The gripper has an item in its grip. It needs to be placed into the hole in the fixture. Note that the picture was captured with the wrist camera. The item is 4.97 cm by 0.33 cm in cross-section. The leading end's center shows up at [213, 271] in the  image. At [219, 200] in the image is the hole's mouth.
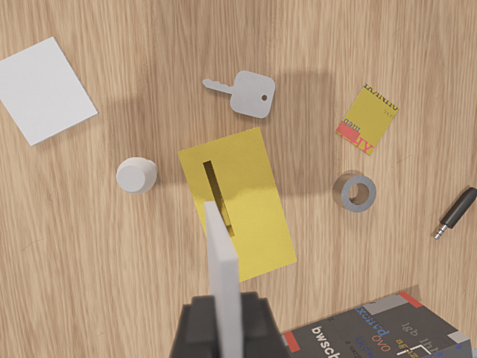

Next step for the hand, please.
Turn the item 14 degrees counterclockwise, as seen from its rear end. Move the item 8.0 mm right and 8.3 mm toward the top of the picture. Then push it straight in.
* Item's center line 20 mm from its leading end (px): [219, 304]
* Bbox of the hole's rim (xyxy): [202, 160, 234, 238]
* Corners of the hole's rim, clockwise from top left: [202, 162], [210, 160], [234, 235], [227, 238]
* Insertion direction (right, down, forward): [-0.14, -0.13, 0.98]
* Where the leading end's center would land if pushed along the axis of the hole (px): [206, 213]
